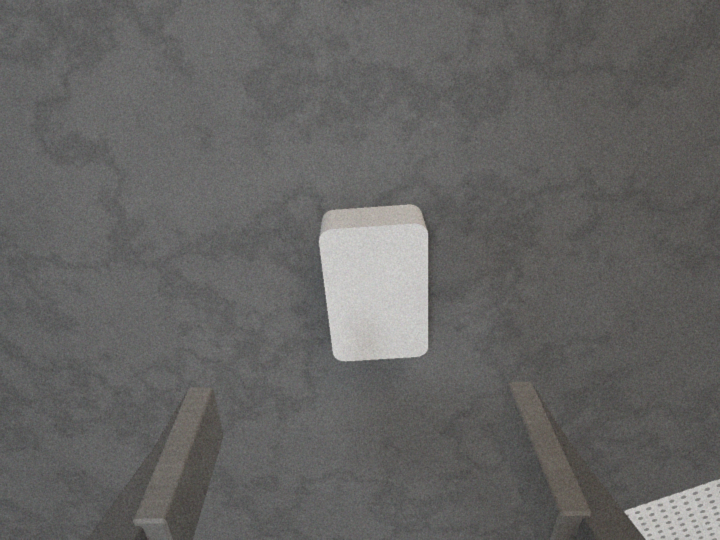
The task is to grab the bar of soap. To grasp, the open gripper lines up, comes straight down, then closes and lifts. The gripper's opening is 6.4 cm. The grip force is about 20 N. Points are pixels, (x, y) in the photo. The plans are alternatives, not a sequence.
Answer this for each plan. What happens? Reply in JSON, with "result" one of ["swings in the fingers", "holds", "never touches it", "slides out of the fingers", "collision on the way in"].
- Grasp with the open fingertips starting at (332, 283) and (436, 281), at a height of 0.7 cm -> {"result": "collision on the way in"}
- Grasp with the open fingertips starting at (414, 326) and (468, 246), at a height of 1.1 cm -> {"result": "collision on the way in"}
